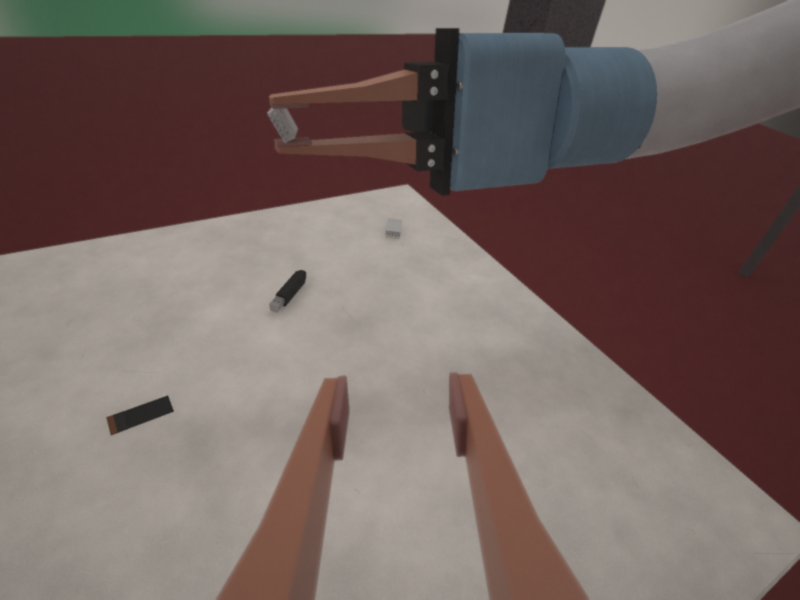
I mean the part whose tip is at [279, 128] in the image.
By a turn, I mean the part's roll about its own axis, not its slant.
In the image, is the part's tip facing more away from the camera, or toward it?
Toward
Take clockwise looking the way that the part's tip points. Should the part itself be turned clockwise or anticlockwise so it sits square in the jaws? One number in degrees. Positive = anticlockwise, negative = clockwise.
25
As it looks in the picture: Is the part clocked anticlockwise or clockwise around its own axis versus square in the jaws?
Anticlockwise
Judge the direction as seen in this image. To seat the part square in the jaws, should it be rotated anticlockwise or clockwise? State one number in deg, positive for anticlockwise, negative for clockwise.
-25
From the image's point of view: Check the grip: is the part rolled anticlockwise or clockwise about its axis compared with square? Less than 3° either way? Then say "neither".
Anticlockwise
